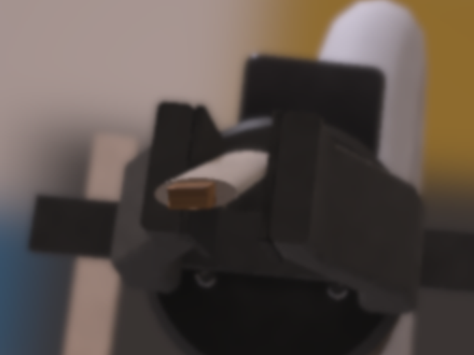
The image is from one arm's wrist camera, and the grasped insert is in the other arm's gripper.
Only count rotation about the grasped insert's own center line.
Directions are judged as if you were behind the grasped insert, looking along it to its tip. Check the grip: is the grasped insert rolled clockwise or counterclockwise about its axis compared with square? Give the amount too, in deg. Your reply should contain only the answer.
clockwise, 7°

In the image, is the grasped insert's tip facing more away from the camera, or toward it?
toward
